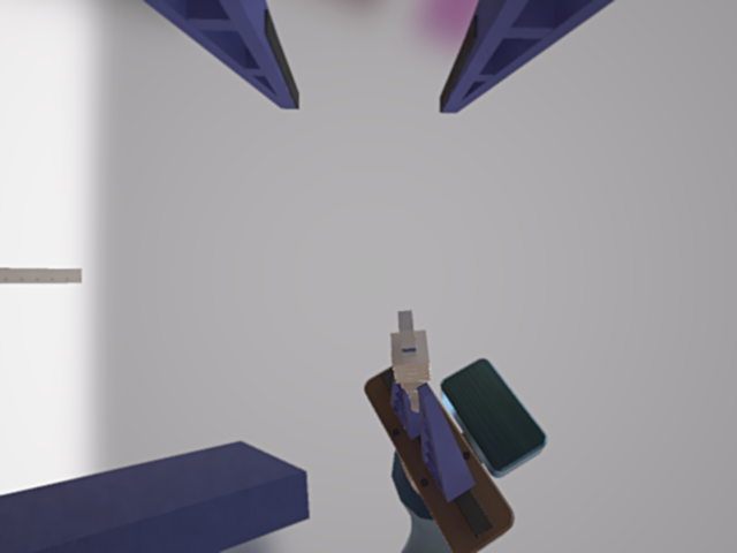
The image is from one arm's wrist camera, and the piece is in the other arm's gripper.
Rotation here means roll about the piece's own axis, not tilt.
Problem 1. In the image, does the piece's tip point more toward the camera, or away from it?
Toward
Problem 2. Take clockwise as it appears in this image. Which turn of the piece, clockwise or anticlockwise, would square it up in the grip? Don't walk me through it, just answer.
Anticlockwise
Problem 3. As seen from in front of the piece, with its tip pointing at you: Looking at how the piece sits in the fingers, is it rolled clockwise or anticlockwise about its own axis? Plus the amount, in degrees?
27° clockwise
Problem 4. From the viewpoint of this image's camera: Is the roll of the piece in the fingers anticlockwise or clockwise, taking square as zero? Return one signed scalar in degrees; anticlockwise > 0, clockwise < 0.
-27
